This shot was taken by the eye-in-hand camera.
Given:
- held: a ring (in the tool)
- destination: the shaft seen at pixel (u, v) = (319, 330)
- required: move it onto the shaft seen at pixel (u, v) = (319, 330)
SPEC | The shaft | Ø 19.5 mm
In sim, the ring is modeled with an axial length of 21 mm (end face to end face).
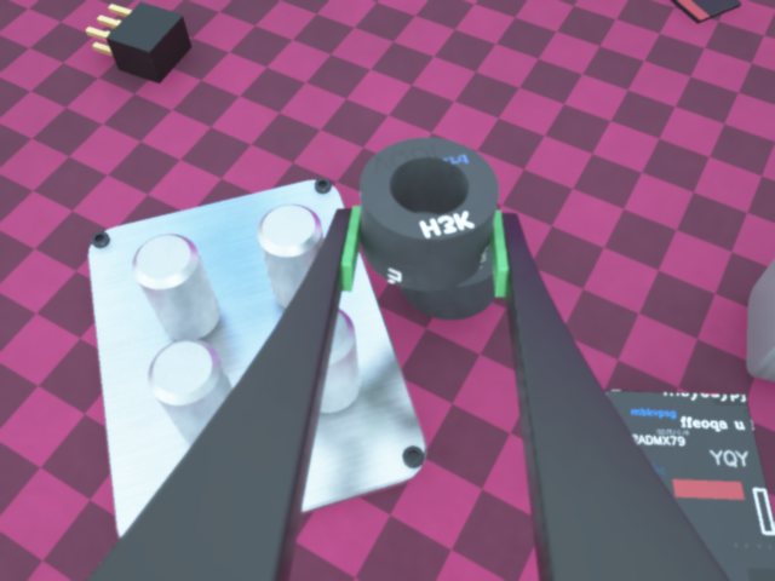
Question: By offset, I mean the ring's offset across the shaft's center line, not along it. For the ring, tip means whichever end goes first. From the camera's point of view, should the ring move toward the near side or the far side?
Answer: Toward the near side.

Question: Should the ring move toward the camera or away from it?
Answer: toward

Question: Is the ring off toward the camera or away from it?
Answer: away

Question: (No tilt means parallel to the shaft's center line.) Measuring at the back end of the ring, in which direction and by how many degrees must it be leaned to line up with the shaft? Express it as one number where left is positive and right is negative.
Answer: +2°

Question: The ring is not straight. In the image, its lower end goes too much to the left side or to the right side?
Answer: left

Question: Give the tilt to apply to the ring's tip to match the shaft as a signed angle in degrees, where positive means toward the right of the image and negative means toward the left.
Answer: +2°

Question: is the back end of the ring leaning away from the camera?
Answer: yes

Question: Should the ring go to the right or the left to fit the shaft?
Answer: It should go to the left.
